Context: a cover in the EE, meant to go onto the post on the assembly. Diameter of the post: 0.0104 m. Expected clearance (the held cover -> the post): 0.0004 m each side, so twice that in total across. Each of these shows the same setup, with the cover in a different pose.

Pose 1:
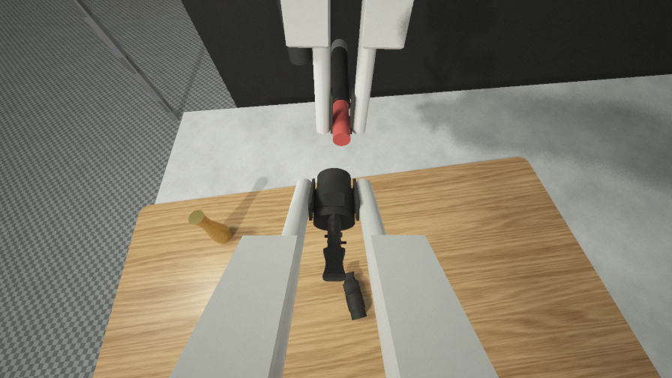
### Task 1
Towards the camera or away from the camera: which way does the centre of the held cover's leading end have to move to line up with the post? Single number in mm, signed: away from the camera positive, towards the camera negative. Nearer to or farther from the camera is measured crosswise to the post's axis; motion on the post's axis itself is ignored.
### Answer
-3

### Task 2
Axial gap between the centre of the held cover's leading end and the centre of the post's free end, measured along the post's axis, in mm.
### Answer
25 mm

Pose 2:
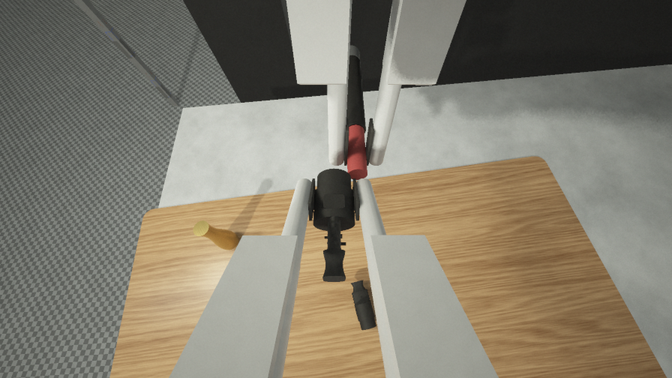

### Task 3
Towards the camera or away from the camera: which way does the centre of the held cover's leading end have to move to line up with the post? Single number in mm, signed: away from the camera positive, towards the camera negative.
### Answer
-2

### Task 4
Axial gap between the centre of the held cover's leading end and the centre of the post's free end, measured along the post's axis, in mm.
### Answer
0 mm

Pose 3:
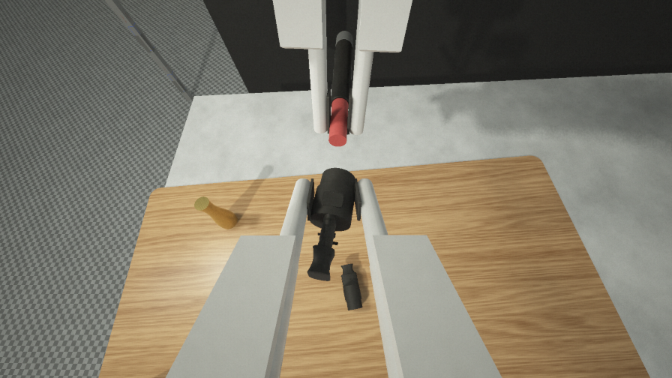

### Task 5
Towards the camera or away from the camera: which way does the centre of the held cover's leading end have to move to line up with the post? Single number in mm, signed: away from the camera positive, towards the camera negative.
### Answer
-2

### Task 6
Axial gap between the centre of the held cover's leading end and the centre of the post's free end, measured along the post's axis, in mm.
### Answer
24 mm

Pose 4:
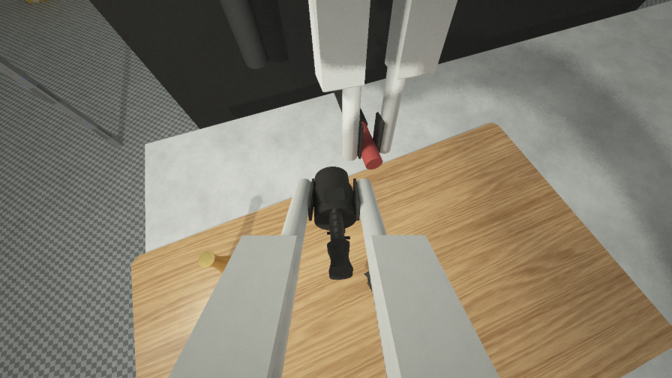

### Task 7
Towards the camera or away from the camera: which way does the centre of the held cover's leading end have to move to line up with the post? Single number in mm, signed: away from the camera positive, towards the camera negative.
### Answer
13

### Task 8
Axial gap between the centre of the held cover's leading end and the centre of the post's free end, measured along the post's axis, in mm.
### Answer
6 mm

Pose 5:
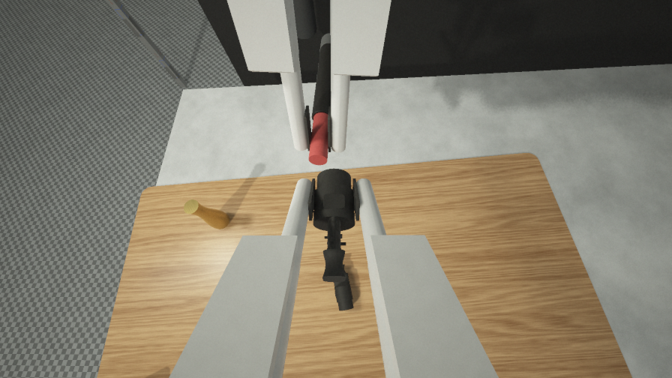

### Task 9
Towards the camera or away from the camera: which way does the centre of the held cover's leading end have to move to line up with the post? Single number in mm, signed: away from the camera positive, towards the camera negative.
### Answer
1

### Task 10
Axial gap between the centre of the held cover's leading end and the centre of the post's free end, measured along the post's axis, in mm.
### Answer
11 mm

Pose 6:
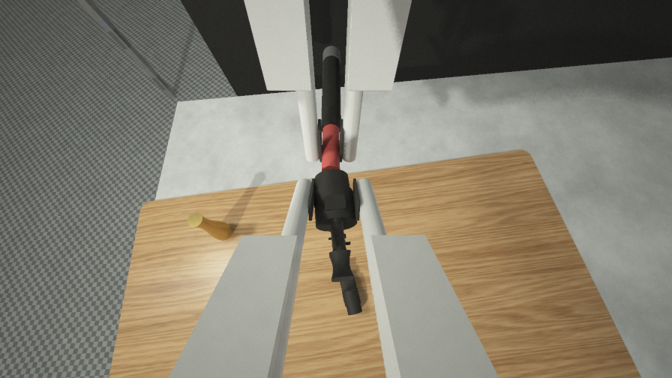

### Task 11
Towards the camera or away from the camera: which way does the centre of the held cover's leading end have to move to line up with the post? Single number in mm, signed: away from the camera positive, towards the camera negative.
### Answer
6

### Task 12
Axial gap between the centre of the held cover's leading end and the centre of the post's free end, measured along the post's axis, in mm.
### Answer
8 mm

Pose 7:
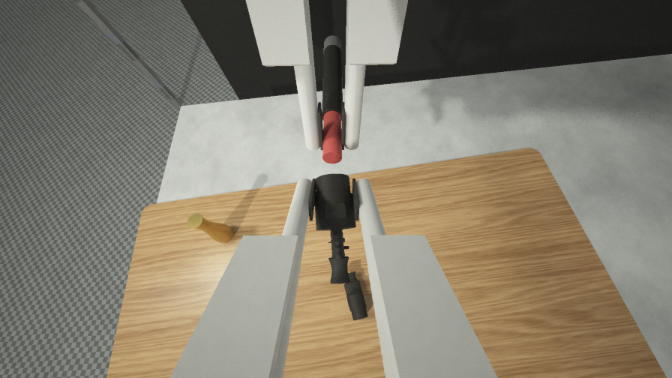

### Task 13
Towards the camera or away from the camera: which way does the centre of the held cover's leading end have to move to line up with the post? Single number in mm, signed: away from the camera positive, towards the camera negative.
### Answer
-3

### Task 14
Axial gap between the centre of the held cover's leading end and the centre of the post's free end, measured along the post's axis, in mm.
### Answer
11 mm

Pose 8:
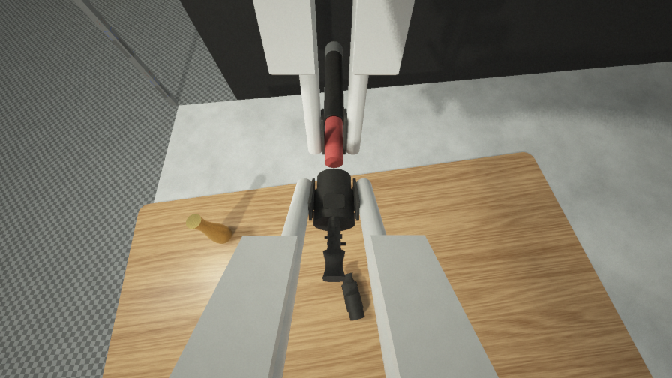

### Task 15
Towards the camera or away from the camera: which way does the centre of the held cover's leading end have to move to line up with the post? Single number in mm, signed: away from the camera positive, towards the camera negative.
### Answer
0

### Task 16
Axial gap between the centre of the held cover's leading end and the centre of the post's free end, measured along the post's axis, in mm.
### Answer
10 mm
